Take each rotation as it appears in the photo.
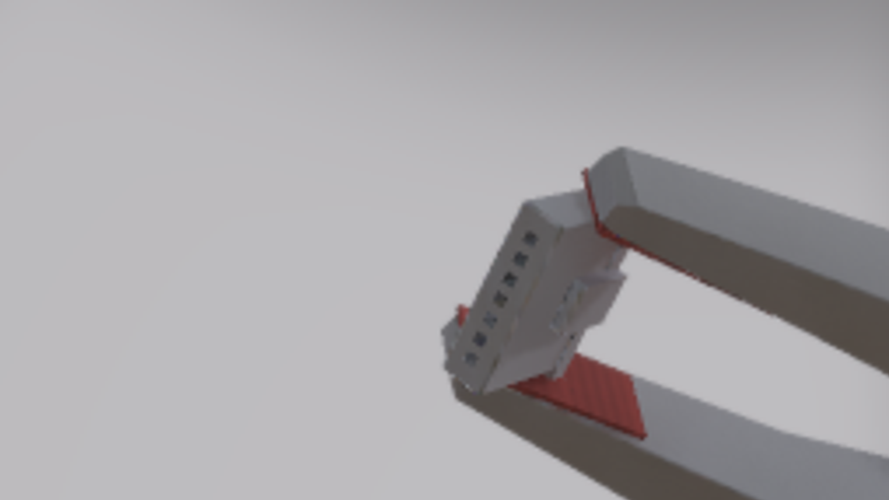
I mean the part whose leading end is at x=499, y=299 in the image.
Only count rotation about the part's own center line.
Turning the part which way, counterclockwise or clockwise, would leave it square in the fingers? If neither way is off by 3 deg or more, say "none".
Clockwise
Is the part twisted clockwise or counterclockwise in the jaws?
Counterclockwise
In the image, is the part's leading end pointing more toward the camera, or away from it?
Toward
